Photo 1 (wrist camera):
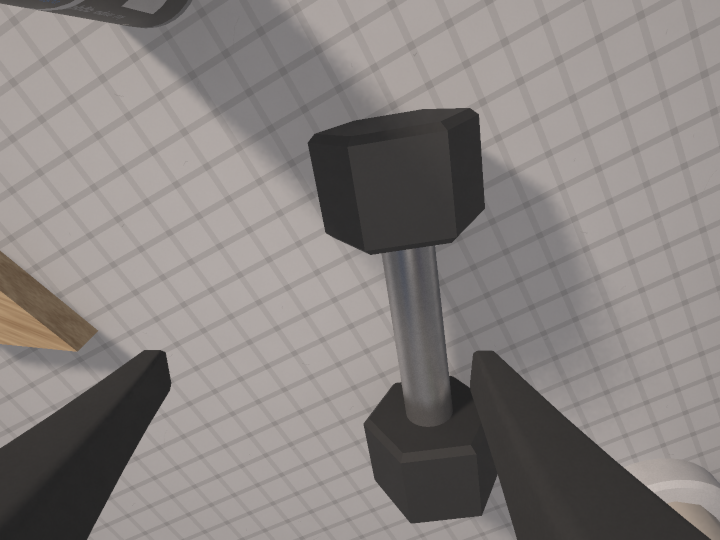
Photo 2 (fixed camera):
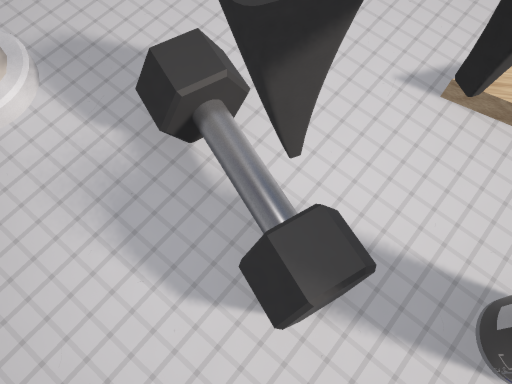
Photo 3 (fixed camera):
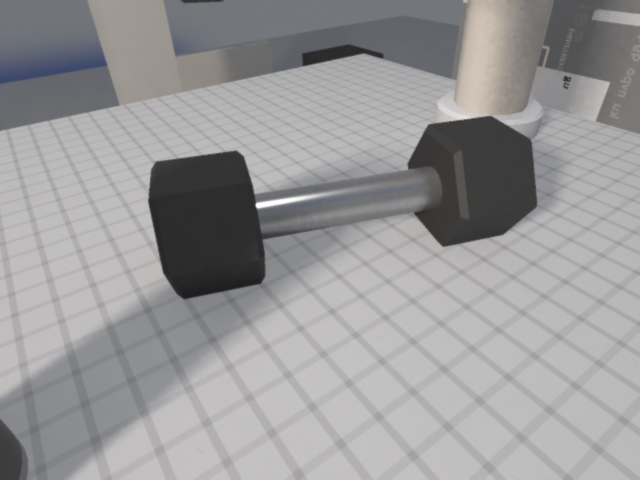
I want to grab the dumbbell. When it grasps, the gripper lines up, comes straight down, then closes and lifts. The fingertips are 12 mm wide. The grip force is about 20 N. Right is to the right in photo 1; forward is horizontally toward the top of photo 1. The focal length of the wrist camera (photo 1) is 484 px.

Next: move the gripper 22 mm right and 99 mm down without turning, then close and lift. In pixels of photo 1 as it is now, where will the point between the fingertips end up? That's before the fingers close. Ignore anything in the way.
[390, 234]

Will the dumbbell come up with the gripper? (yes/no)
no

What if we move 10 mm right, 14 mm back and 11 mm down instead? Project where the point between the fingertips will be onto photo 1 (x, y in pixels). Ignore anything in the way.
[362, 388]

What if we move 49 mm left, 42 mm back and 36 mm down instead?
[186, 413]

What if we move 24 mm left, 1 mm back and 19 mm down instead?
[237, 331]
